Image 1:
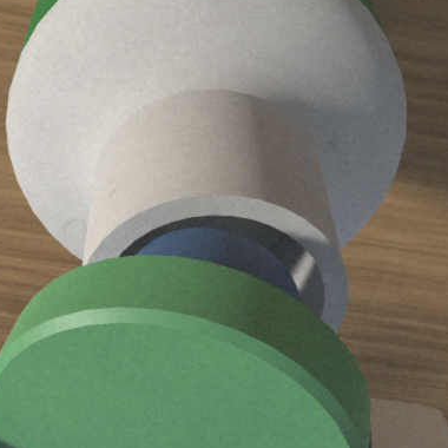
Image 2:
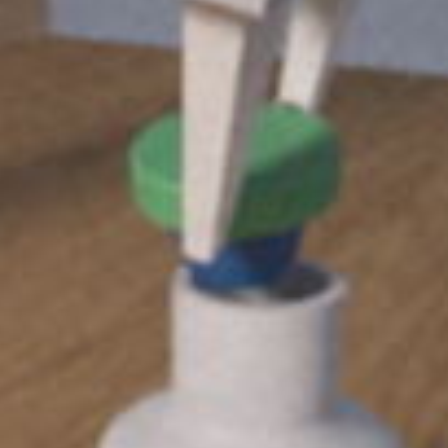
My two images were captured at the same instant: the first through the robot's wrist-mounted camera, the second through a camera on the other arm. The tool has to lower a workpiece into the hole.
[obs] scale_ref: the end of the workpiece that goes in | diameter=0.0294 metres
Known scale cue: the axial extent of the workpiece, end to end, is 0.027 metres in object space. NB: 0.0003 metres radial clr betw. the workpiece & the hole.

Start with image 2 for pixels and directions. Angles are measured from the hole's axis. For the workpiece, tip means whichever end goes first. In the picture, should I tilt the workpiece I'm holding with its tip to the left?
Yes
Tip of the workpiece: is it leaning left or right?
Right.
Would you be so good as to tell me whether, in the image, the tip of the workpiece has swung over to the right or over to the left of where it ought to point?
It has swung 4° over to the right.
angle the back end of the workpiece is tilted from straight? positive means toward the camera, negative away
+12°
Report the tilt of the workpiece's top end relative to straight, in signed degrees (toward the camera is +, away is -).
+12°
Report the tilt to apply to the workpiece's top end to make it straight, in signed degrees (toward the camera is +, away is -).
-12°
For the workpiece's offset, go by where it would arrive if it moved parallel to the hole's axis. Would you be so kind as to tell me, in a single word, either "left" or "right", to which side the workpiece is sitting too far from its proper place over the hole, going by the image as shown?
left
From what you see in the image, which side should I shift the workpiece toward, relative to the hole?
The right
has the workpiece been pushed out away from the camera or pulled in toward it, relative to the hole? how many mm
pushed out away from the camera, 0.6 mm
